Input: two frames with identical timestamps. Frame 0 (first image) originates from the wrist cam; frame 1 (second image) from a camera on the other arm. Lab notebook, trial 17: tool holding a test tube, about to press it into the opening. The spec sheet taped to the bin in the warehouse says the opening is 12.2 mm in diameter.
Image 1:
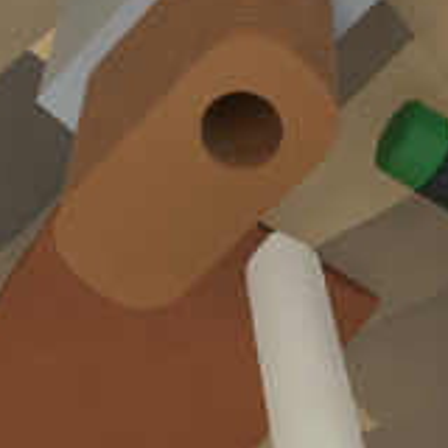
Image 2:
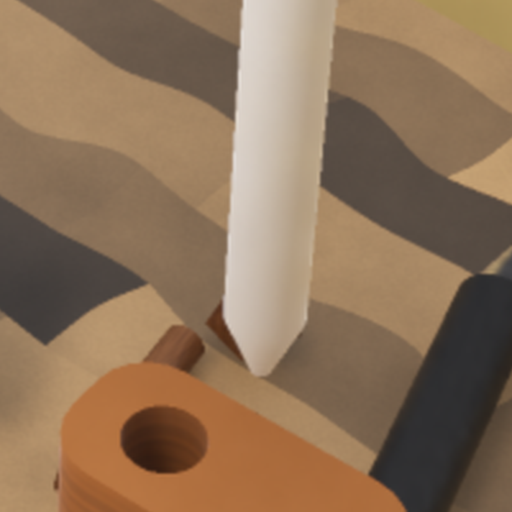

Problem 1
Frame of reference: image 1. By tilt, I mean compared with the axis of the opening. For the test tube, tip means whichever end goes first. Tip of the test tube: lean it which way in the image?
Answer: Right

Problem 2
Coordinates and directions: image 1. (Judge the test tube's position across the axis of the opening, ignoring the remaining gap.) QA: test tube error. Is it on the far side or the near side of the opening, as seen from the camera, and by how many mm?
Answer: Far side, 14 mm
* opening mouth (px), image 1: (241, 131)
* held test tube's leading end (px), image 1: (277, 239)
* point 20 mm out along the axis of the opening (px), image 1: (238, 196)
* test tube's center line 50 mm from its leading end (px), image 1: (315, 436)
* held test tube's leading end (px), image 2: (260, 369)
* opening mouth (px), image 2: (164, 439)
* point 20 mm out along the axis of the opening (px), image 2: (172, 340)
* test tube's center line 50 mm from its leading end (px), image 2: (284, 68)
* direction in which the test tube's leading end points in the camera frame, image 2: [0.04, 0.78, 0.63]
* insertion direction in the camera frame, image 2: [0.02, 0.71, 0.70]
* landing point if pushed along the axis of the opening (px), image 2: (256, 403)
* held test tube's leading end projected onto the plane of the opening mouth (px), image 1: (277, 216)
